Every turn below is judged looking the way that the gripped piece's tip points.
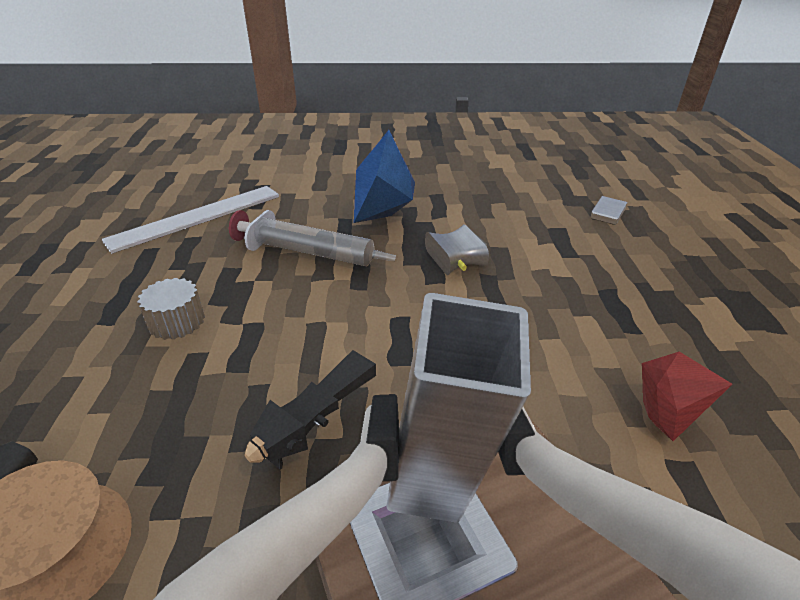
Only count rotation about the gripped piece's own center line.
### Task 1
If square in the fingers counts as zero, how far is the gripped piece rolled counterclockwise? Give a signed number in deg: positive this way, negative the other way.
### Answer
-9
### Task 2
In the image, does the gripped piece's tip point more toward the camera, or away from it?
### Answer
Away
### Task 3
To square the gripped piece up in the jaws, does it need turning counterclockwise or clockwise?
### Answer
Counterclockwise
